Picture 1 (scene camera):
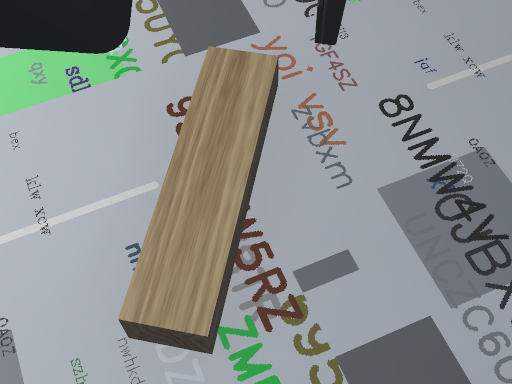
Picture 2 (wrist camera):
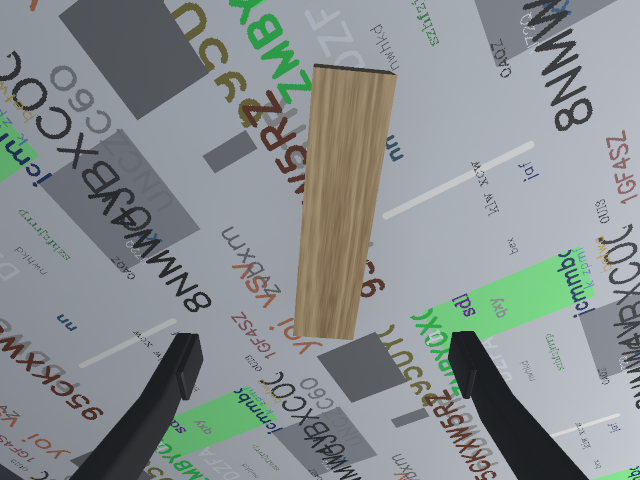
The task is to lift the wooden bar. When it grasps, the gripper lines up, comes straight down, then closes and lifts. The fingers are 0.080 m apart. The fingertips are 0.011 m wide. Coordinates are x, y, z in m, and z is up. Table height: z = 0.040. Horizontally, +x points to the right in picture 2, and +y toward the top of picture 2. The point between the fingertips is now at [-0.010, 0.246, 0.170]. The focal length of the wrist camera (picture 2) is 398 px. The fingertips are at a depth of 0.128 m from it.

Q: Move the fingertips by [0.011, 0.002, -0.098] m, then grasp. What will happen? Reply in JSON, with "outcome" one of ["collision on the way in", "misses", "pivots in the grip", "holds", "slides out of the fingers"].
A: {"outcome": "misses"}

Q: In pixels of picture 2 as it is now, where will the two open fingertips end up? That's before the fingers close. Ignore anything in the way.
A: [269, 216] and [418, 214]

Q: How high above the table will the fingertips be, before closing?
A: 0.031 m

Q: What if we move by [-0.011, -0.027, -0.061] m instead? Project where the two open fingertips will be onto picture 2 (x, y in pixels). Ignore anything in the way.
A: [220, 301] and [384, 299]

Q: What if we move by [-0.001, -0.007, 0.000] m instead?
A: [201, 362] and [443, 360]

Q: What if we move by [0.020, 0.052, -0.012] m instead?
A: [255, 180] and [533, 177]

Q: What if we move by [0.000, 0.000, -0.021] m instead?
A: [216, 306] and [433, 304]
